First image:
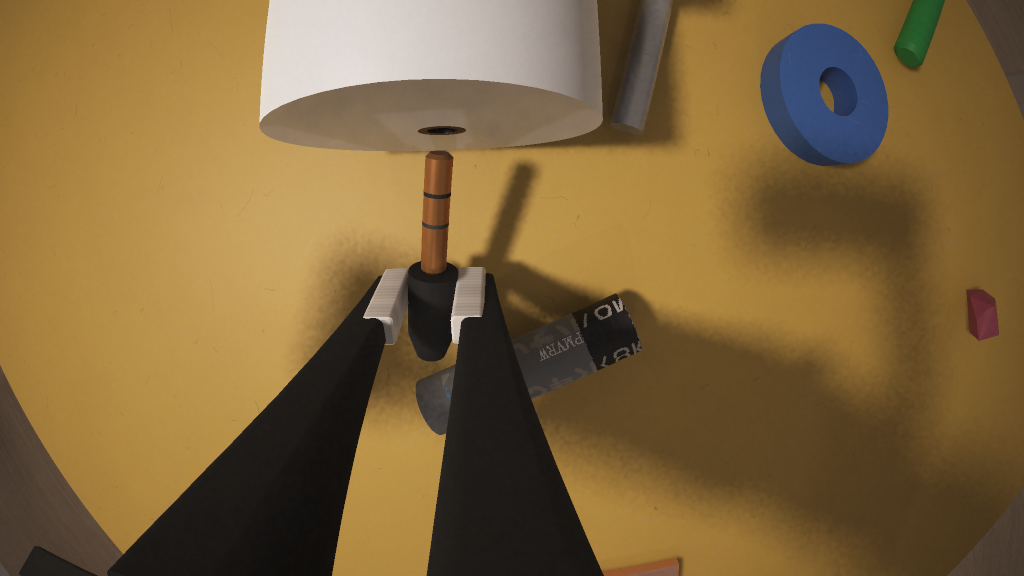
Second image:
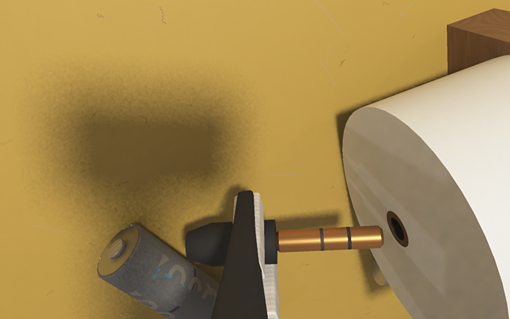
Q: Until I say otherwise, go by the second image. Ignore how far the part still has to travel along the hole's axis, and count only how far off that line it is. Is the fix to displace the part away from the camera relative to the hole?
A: Yes
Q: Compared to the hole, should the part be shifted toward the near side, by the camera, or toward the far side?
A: Toward the far side, 0.8 mm.
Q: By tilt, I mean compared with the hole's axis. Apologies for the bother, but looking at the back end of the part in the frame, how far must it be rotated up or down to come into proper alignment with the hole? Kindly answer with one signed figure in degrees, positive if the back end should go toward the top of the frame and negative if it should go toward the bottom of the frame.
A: -20°
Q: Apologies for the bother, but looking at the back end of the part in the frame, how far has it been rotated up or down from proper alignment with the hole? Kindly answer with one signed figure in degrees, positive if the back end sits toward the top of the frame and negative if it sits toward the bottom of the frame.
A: +20°
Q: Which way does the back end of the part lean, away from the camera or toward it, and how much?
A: Away from the camera, 8 degrees.
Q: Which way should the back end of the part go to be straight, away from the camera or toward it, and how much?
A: Toward the camera, 8 degrees.
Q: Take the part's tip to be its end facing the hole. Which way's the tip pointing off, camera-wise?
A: Toward the camera.
